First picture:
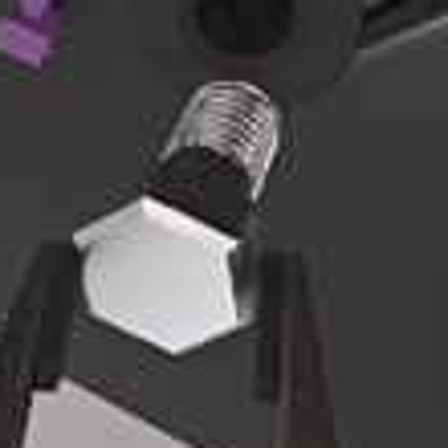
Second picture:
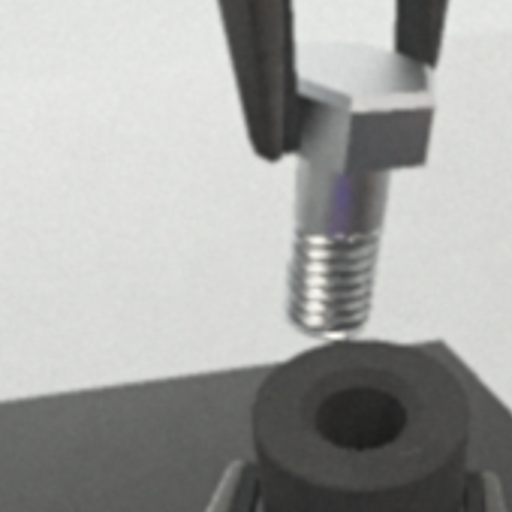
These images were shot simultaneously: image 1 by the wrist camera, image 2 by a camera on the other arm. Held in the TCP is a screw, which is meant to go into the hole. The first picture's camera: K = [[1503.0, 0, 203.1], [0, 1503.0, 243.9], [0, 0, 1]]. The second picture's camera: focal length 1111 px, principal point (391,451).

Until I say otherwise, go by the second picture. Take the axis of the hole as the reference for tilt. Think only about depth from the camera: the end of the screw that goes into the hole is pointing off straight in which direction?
Toward the camera

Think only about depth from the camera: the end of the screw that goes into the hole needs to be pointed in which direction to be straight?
Away from the camera

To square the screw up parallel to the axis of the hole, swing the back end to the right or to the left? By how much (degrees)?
Left, 8°

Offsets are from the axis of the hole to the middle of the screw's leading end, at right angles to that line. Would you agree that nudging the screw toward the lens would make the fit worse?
No

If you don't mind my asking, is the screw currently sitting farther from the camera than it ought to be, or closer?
farther

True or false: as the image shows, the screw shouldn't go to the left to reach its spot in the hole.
True

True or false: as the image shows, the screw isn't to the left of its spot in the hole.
False

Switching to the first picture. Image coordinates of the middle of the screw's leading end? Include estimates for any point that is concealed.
(235,118)

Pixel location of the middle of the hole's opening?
(244,23)

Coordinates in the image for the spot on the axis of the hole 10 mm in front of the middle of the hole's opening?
(241,65)

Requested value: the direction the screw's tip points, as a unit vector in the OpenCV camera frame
[0.26, -0.60, 0.75]

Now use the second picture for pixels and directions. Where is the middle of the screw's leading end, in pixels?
(325,317)

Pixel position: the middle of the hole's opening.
(360,407)

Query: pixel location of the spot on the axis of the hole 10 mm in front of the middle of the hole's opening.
(359,352)

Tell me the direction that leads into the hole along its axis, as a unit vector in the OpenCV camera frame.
[0.00, 0.69, 0.72]

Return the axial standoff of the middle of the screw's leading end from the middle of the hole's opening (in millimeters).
12.2 mm

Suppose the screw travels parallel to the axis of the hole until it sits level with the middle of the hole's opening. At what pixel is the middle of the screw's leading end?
(329,385)

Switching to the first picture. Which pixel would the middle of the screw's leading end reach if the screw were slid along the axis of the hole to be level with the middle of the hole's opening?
(240,65)
